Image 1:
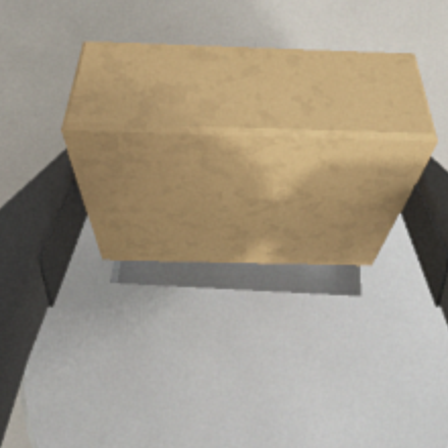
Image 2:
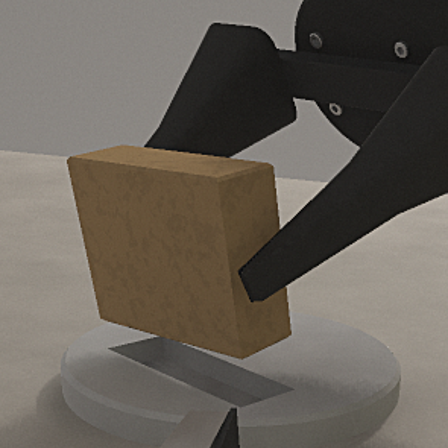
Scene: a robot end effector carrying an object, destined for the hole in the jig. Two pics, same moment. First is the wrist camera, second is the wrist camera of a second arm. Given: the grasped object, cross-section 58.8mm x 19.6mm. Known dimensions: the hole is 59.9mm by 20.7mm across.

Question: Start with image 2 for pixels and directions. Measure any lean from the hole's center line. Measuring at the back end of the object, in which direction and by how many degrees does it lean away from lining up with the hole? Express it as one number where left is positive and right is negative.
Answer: +7°
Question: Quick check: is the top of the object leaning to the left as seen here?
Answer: Yes.
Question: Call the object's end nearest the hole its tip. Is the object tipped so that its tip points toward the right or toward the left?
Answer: Its tip points toward the right.
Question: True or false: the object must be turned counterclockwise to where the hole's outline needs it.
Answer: False
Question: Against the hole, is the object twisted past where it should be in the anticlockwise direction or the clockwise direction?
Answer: anticlockwise
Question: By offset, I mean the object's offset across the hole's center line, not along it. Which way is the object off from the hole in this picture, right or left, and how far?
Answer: Left, 1 mm
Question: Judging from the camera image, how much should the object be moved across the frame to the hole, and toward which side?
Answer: 1 mm toward the right
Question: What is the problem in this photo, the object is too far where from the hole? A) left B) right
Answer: A
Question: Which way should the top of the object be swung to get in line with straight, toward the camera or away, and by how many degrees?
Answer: Away from the camera, 2°
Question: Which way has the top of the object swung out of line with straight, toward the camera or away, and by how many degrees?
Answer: Toward the camera, 2°
